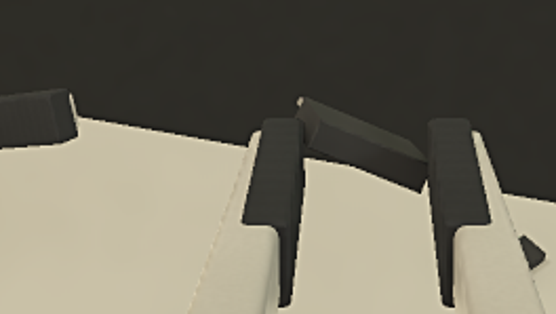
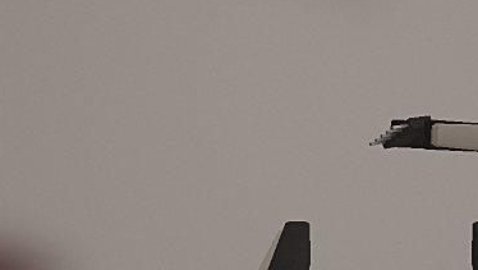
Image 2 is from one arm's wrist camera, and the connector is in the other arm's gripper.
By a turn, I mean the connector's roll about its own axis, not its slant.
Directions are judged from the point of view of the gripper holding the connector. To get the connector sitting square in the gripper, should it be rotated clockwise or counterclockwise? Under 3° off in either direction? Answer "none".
Counterclockwise

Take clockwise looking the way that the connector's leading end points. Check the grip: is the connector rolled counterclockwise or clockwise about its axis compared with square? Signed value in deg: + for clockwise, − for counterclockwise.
26
